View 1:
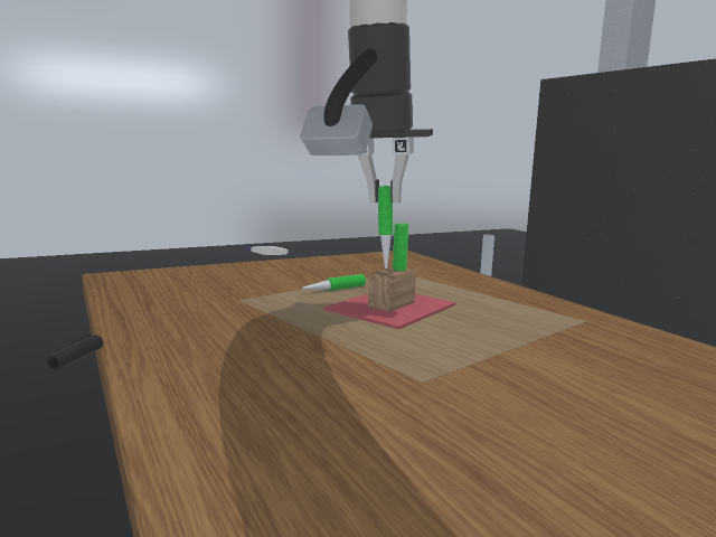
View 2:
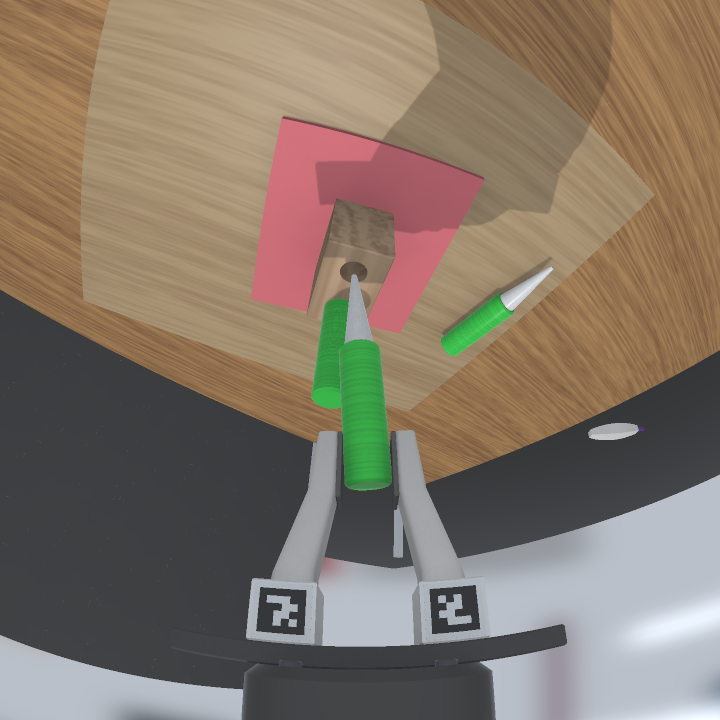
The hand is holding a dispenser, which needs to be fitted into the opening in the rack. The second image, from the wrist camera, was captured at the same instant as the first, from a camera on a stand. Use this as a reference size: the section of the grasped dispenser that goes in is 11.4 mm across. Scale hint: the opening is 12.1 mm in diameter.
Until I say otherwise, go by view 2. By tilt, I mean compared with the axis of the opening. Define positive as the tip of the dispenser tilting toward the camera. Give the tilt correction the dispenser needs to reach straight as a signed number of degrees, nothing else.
-9
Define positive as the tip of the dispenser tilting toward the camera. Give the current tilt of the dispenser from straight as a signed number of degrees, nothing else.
9
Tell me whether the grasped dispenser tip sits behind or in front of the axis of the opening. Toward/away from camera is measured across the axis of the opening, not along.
In front
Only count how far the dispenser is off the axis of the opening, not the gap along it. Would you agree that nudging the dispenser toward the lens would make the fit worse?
Yes
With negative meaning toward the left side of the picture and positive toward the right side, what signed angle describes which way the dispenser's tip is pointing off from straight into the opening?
-7°
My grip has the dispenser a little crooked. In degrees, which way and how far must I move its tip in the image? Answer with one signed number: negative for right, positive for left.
-7°
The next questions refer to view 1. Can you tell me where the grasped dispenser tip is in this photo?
(386, 268)
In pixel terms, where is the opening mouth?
(387, 273)
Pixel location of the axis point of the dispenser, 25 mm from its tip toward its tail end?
(385, 244)
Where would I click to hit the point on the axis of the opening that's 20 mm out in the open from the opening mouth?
(387, 254)
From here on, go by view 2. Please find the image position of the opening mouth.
(353, 272)
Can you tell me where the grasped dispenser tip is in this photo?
(354, 276)
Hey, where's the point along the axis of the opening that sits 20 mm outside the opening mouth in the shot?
(350, 304)
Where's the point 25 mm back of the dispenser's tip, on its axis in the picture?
(357, 325)
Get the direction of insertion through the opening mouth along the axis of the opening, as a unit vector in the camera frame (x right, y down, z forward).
[0.04, -0.79, 0.62]
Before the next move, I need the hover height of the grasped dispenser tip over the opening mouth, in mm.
6
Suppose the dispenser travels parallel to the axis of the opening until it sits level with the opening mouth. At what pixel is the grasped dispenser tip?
(354, 267)
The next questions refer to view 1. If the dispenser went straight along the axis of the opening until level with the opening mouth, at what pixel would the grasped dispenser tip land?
(385, 273)
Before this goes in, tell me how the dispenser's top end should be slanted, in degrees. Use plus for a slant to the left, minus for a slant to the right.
-3°
